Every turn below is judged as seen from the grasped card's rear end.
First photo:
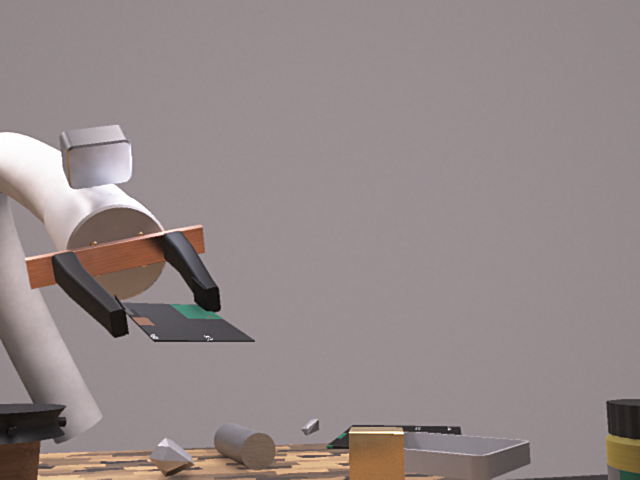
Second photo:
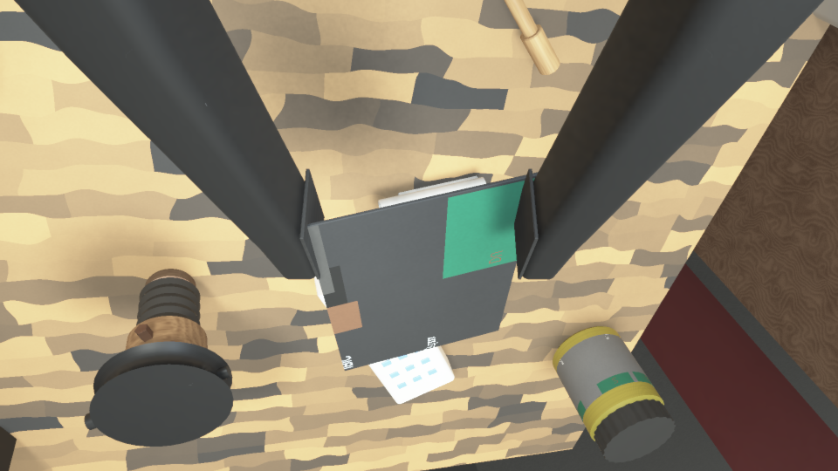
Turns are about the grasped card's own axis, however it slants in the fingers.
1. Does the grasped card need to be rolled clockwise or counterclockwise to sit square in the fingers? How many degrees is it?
15.6 degrees clockwise
